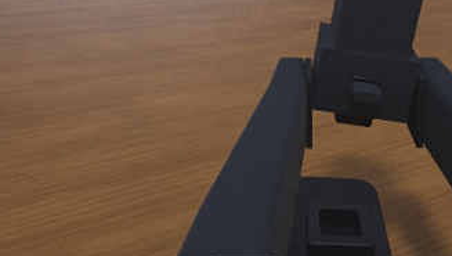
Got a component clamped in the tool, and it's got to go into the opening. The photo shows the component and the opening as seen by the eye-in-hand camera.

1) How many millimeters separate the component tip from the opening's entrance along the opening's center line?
30 mm
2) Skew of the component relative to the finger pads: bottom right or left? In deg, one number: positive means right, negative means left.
-9
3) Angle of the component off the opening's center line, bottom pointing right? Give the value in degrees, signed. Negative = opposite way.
-6
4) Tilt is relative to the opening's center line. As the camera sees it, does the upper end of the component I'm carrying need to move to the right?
No
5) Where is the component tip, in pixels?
[351, 116]
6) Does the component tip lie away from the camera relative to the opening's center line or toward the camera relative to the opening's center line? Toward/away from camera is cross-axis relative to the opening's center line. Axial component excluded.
away
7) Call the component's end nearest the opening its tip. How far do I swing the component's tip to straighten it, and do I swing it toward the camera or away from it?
2°, toward the camera
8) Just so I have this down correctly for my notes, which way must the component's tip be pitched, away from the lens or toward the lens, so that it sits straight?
Toward
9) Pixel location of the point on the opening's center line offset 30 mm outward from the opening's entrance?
[347, 134]
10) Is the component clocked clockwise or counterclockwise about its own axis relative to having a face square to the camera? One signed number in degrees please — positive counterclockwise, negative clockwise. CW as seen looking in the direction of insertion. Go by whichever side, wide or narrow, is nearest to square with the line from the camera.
+11
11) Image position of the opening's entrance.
[339, 222]
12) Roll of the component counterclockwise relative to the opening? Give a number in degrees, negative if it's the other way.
0
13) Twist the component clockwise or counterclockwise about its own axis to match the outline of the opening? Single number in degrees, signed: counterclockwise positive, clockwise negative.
0
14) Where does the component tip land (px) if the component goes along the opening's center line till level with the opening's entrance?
[344, 200]
